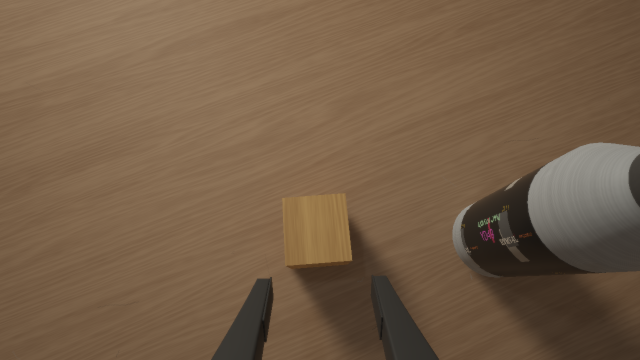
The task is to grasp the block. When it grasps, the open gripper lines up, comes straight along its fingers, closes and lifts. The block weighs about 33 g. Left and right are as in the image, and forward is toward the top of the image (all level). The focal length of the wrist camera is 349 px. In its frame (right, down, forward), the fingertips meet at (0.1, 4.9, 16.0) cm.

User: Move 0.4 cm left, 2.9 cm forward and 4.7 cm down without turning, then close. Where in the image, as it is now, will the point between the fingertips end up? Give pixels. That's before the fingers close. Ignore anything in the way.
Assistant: (315, 236)

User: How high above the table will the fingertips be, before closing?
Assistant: 2.2 cm

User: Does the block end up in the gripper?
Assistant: Yes

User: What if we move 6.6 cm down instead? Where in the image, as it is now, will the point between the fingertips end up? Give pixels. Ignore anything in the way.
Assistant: (321, 285)

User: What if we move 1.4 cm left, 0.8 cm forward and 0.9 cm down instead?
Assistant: (292, 268)

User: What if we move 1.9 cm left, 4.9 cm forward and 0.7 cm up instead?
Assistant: (282, 180)

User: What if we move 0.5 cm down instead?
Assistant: (321, 286)

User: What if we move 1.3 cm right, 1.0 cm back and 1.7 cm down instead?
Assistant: (348, 307)

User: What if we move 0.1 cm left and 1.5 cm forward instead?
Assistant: (318, 253)

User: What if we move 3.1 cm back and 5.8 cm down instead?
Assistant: (322, 340)

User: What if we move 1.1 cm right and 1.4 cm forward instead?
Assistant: (344, 254)
